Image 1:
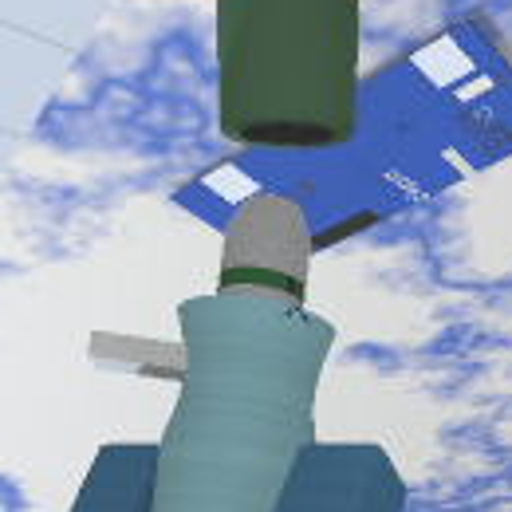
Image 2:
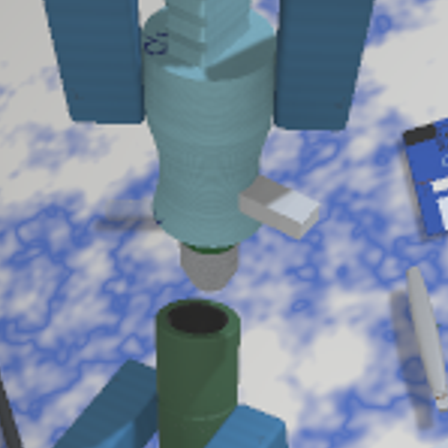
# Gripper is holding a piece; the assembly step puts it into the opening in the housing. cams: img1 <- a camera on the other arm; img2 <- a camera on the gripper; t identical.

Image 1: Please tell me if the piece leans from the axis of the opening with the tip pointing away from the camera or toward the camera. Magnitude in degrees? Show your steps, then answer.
If it were straight, the piece would be seen about 81° from end-on
It's seen about 69° from end-on
Its back end leans 81 - 69 = 12° toward the camera, so its tip points away from the camera
So: Away, 12°
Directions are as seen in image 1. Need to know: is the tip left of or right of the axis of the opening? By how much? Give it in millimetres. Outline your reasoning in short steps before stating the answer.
Tip at (272, 206), opening at (287, 134)
Gap along the axis ≈ 6.9 mm
Pushed straight in, it lands at (272, 136)
Its miss has a component of 15.2 px left
Scale that way ≈ 9.39 px/mm
Offset = 15.2 / 9.39 = 1.6 mm
So: Left, 1.6 mm
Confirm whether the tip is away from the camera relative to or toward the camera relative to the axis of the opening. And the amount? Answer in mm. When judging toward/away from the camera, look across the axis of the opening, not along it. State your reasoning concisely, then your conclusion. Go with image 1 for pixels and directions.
Image 1: tip at (272, 206), opening at (287, 134)
Image 2: tip at (209, 277), opening at (197, 318)
Let g be the gap along the axis, d the offset away from image 1's camera, and s the offset to the right in image 1
s ≈ -1.6 mm
In image 1 it looks 6.9 mm out along the axis: 0.98 g + 0.2 d = 6.9
In image 2 it looks 1.9 mm across the axis (right is positive): 0.57 d - 0.82 s = 1.9
Solving: g = 6.8 mm, d = 1.0 mm
So: Away, 1.0 mm
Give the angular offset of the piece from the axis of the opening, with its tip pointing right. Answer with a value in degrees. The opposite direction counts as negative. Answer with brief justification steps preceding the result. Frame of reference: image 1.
Tip at (272, 206)
30 mm back along its center line: (236, 484)
If it were straight, that would be at (272, 490)
The difference has a component of 34.7 px left
At about 8.87 px/mm, that's 34.7 / 8.87 = 3.9 mm
Its back end leans asin(3.9 / 30) = 7° that way, so its tip points right
So: 7
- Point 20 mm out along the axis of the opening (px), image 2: (198, 190)
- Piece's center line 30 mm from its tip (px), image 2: (209, 87)
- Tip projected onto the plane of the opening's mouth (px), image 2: (209, 318)
